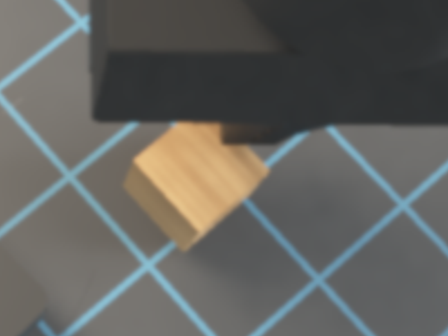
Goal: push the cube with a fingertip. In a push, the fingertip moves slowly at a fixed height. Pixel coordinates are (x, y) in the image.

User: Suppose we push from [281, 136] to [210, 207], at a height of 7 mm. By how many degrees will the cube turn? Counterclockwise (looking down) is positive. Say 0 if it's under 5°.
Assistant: -41
